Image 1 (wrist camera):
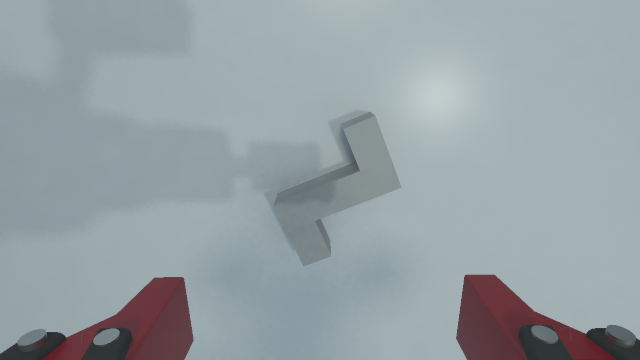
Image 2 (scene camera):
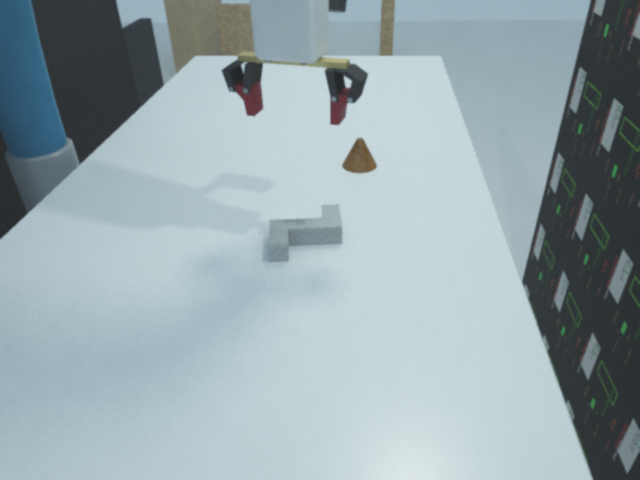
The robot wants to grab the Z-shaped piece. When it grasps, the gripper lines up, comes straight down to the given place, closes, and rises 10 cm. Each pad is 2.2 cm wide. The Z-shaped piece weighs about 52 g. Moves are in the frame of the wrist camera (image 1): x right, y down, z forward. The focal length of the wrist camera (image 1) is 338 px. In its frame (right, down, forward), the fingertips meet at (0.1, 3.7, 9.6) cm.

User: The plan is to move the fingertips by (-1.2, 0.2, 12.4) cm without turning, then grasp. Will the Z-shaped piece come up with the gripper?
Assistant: Yes

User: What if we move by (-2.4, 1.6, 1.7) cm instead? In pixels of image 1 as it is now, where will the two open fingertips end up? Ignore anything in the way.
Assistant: (137, 340) and (367, 338)

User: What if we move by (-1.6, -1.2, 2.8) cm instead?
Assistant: (174, 248) and (383, 246)
